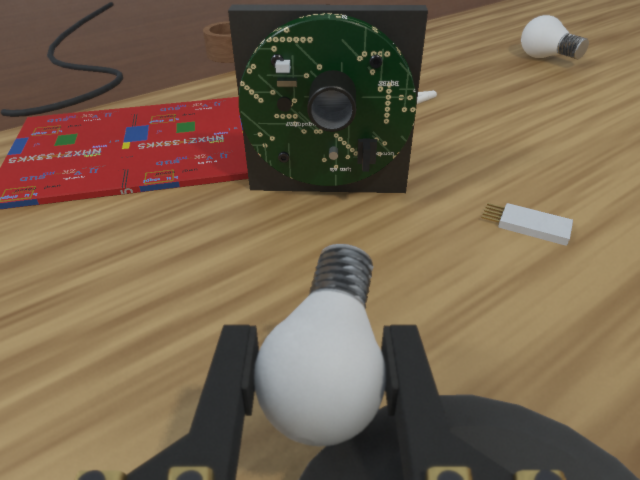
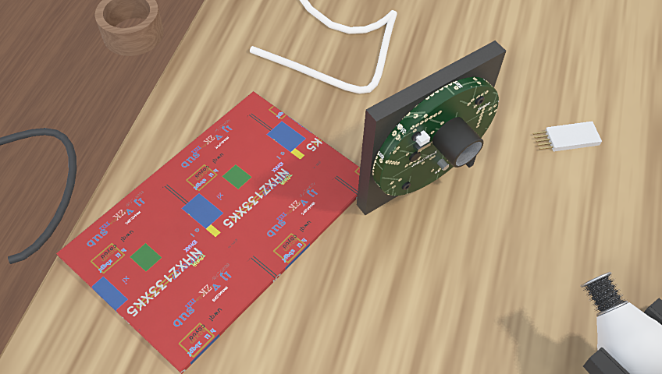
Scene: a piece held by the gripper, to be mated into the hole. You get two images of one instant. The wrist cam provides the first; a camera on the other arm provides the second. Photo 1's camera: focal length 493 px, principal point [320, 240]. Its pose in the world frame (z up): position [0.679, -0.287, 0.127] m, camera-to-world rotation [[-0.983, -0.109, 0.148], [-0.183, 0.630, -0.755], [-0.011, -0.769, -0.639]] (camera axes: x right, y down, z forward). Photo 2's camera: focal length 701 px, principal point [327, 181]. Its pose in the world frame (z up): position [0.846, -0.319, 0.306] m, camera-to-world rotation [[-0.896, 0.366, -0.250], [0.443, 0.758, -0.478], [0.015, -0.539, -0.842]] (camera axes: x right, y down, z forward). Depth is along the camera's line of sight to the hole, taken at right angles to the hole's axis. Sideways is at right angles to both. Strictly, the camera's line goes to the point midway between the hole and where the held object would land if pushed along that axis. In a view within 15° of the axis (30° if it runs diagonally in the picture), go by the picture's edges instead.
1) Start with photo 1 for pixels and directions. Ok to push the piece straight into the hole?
No. Tilt the piece's tail end 10° to the right and 12° nearer to the camera, pivoting on its leading end. Move the piece 6 mm to the left and 5 mm nearer to the camera. Then push it straight in.
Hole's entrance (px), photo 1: [331, 110]
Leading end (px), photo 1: [346, 259]
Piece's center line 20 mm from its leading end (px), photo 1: [330, 330]
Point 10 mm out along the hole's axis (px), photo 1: [330, 122]
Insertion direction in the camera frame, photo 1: [0.05, -0.64, 0.77]
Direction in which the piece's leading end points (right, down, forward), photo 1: [0.21, -0.77, 0.60]
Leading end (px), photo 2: [595, 278]
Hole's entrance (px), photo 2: [468, 153]
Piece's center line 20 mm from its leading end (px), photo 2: [620, 323]
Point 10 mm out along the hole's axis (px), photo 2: [483, 169]
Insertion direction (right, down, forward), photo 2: [-0.56, -0.70, 0.44]
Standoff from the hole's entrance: 74 mm
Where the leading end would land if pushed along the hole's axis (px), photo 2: [476, 154]
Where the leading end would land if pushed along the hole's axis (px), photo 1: [347, 123]

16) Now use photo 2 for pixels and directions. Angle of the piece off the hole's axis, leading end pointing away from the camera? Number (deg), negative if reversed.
-5

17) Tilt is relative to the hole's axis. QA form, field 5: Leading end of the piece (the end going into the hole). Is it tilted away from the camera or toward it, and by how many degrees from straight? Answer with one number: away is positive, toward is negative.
-5°
